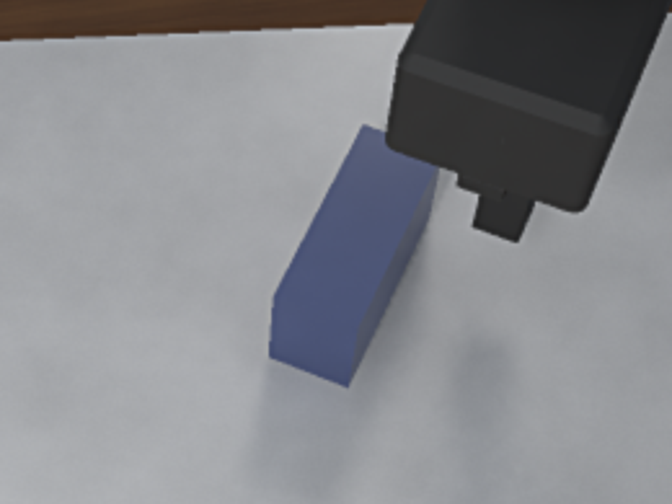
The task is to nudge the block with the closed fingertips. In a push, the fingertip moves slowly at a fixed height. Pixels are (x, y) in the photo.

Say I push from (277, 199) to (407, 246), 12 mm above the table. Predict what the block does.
It slides, and turns clockwise by about 45° (seen from above).
